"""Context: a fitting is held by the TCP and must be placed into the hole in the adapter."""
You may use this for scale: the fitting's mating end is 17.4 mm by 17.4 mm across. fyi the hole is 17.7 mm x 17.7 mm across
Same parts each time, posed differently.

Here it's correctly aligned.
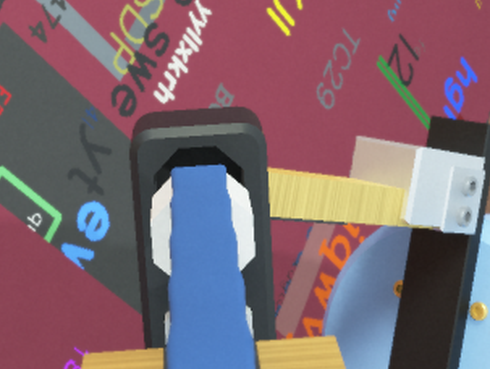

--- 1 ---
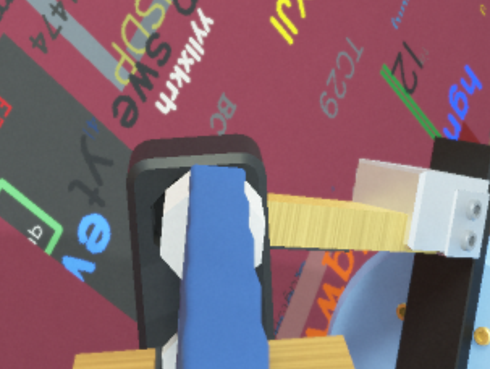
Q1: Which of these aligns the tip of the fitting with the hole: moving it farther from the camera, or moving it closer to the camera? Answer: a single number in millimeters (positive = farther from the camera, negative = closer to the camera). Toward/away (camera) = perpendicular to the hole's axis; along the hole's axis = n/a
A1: 4

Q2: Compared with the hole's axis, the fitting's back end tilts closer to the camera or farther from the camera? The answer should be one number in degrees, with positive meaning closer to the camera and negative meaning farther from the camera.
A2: 0

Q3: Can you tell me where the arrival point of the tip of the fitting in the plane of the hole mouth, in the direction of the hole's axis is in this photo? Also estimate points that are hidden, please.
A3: [210, 199]

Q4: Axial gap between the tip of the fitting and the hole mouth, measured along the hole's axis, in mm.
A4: 7 mm

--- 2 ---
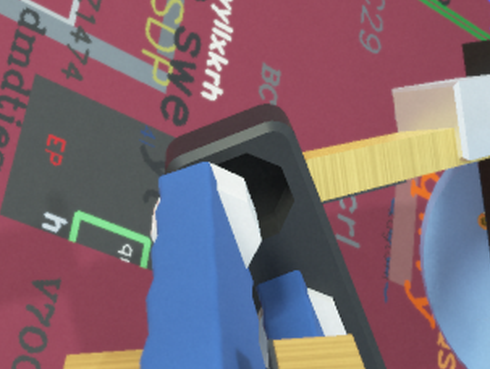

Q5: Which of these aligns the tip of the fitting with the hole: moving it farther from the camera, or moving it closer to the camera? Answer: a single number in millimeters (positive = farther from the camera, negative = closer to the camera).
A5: 3

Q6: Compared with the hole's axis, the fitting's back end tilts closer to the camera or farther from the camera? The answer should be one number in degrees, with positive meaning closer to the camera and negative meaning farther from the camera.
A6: 1

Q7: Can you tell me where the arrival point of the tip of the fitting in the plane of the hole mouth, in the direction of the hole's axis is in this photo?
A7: [203, 193]

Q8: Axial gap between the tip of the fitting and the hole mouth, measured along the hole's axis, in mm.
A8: 10 mm

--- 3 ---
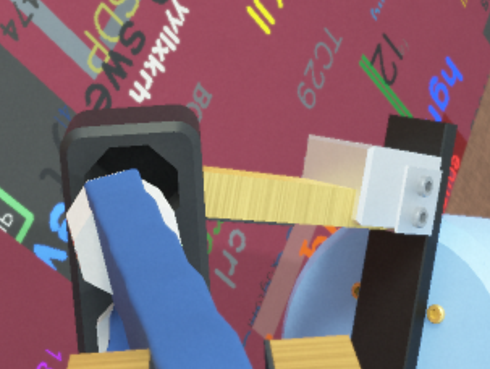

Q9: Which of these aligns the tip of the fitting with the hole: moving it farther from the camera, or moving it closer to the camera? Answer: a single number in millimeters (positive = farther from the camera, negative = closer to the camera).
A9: -3

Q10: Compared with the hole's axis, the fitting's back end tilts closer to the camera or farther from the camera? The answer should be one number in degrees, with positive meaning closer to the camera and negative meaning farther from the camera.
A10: 3

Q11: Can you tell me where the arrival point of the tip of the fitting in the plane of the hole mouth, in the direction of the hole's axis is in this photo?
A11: [119, 203]

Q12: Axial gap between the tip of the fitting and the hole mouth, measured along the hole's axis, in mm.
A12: 9 mm

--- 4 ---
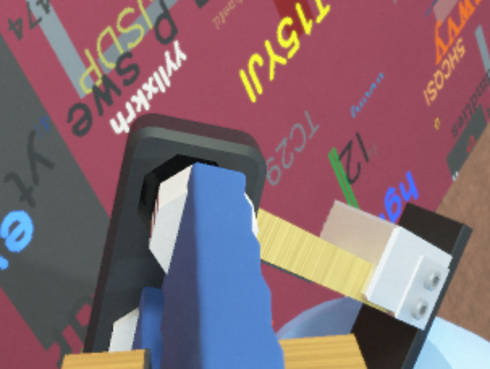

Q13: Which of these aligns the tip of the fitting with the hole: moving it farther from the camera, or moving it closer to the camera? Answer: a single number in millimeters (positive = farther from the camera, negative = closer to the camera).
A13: -1

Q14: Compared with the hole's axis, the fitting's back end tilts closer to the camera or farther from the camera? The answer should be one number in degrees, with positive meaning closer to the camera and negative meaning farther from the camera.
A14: -3

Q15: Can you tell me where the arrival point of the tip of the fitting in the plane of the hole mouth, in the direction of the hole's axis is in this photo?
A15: [201, 206]

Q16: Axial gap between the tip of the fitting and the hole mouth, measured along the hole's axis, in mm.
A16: 3 mm

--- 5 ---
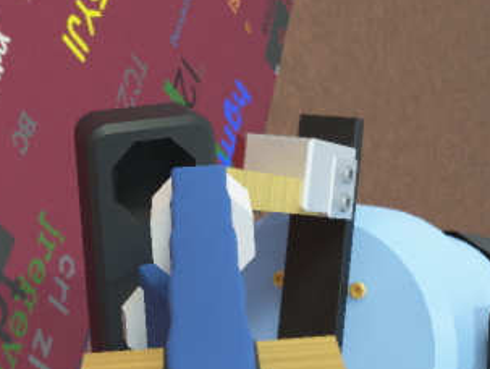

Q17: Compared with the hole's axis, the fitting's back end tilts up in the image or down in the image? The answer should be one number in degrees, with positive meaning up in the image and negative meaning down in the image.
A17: -2

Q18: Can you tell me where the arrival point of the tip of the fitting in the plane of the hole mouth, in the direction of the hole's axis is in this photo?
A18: [169, 180]

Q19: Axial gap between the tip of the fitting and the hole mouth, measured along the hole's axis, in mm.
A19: 23 mm

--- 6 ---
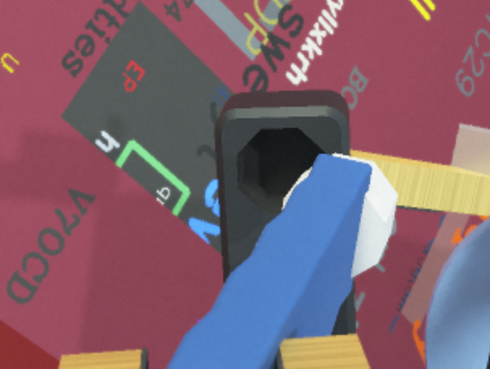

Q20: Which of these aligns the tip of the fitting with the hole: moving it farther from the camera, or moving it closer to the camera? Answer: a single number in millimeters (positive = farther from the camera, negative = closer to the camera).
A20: 2

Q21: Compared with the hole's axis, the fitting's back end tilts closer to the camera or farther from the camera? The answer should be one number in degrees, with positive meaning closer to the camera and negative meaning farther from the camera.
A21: -2

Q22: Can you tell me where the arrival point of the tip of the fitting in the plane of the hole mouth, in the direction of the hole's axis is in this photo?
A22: [347, 170]

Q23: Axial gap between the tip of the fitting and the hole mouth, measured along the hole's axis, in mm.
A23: 18 mm
